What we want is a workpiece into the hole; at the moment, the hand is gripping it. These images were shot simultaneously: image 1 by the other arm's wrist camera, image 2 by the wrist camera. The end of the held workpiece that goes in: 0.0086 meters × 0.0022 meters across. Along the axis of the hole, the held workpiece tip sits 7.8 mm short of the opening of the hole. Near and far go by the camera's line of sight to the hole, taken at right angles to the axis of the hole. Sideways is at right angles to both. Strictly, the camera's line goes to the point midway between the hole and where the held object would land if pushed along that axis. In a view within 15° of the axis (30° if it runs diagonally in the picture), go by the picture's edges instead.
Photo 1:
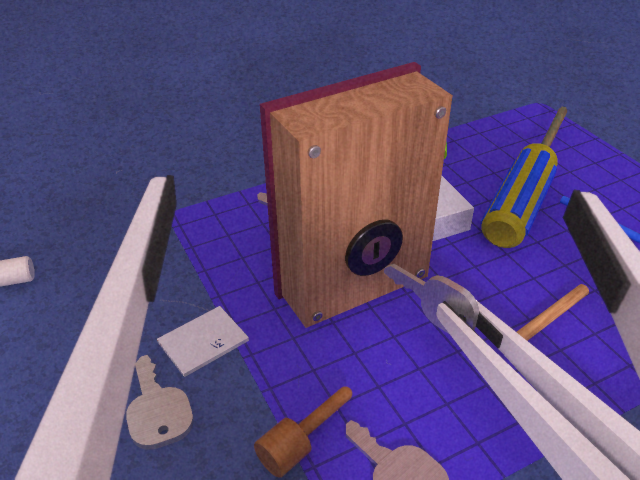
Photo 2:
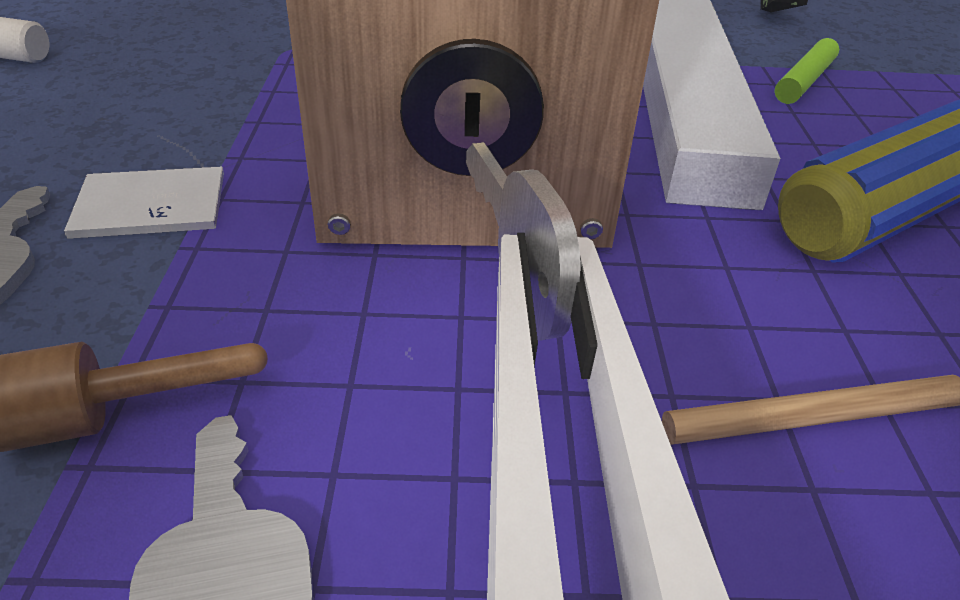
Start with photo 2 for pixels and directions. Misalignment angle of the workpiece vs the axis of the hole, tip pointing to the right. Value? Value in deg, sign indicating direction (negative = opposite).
-17
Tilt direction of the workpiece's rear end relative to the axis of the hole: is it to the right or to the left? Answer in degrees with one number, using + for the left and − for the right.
-17
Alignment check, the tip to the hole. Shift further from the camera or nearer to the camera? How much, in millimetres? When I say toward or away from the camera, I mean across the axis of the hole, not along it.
nearer, 4 mm
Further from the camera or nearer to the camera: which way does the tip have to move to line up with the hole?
nearer
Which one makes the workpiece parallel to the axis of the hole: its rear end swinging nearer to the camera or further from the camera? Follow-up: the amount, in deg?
nearer, 1 deg
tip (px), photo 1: (385, 269)
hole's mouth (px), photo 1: (376, 250)
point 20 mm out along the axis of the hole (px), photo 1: (403, 279)
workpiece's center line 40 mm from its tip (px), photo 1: (466, 317)
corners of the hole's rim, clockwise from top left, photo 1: (374, 243), (379, 241), (378, 257), (373, 259)
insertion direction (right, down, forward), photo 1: [-0.49, -0.57, 0.67]
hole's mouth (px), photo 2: (472, 114)
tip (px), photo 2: (471, 155)
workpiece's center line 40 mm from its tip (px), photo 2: (555, 286)
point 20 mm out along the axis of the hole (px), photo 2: (474, 169)
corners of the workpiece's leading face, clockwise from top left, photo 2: (466, 150), (477, 149), (477, 161), (466, 162)
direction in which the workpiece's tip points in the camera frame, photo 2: [-0.32, -0.63, 0.71]
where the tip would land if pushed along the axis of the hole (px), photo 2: (471, 135)
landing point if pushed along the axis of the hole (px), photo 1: (375, 258)
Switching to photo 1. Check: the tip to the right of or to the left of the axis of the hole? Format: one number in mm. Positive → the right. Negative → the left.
-2
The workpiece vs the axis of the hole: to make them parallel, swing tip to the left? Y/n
no
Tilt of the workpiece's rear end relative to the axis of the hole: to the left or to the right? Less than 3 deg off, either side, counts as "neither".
right
